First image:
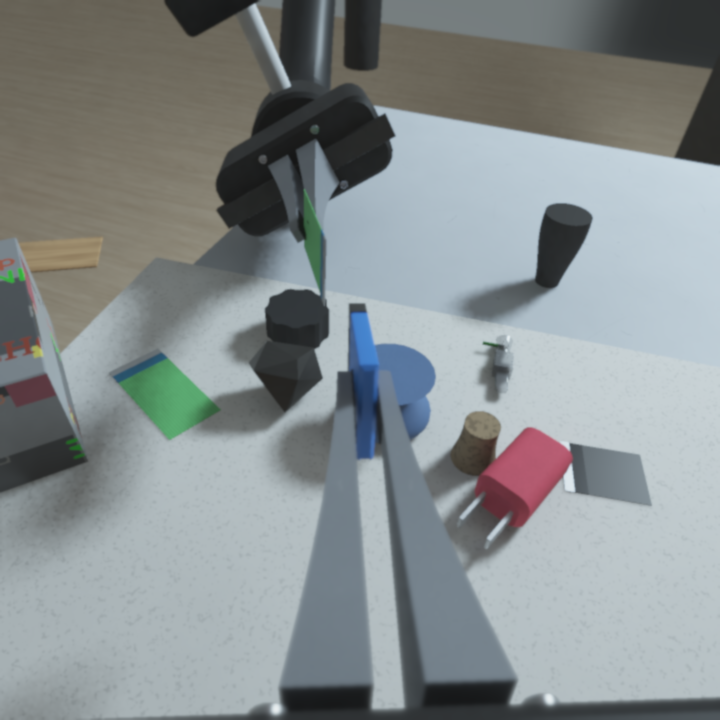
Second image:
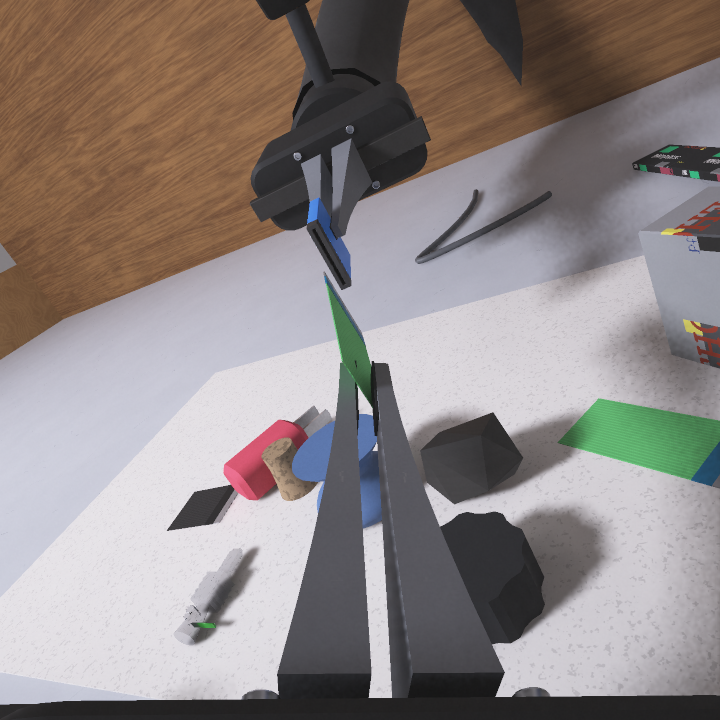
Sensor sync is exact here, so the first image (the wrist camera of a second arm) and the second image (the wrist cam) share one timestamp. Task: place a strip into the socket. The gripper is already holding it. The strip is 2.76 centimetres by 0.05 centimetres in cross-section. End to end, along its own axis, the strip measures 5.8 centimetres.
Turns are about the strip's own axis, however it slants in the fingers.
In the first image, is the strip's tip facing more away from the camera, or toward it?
Toward
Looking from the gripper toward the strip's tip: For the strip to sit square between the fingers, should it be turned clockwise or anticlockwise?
Clockwise
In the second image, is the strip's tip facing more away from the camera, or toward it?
Away
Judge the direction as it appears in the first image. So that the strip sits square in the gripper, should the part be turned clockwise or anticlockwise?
Anticlockwise
